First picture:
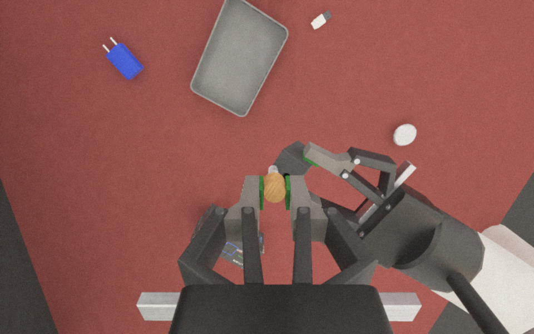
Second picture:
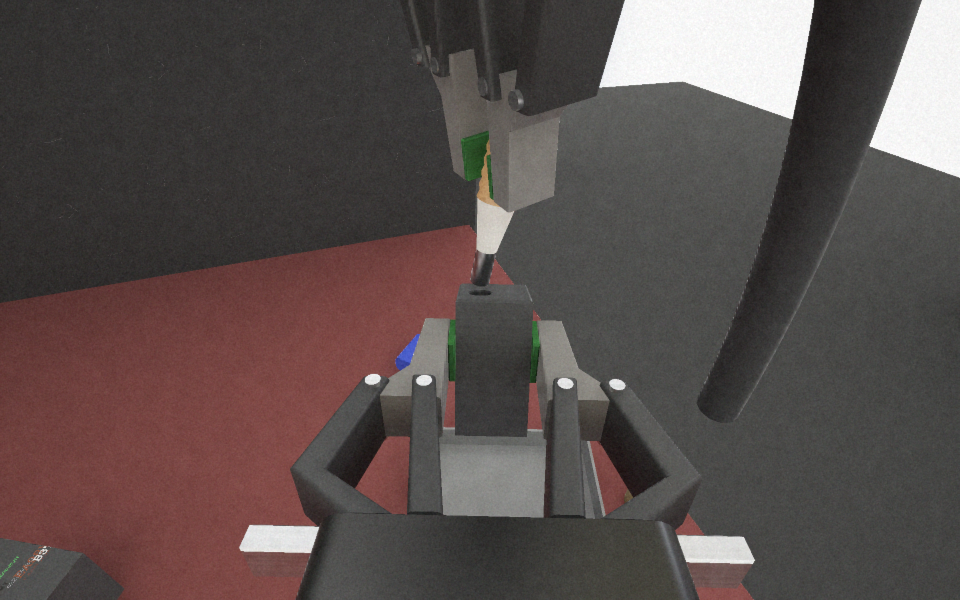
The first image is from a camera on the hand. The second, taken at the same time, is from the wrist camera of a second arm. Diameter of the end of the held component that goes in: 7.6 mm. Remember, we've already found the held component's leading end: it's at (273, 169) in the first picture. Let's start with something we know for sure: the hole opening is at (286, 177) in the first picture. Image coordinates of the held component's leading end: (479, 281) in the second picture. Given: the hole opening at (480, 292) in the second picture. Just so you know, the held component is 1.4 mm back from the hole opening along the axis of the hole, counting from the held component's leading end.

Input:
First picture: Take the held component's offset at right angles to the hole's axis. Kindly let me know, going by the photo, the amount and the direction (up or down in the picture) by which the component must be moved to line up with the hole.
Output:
Down, 6.3 mm

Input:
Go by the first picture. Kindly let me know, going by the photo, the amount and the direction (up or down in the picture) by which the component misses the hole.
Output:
Up, 6.3 mm

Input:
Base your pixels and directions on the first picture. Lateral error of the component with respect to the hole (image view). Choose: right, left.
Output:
Left

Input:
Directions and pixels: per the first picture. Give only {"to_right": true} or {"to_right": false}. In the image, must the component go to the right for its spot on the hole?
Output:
{"to_right": true}

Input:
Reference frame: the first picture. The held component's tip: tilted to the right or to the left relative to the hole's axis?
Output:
left

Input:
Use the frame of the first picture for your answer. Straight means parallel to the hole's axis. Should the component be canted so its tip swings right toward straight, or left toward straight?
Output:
Right
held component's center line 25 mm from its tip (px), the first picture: (273, 178)
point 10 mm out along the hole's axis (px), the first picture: (282, 181)
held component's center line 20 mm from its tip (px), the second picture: (489, 234)
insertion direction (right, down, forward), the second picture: [-0.02, 0.97, 0.25]
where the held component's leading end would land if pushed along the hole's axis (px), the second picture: (479, 284)
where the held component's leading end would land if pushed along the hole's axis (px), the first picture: (273, 169)
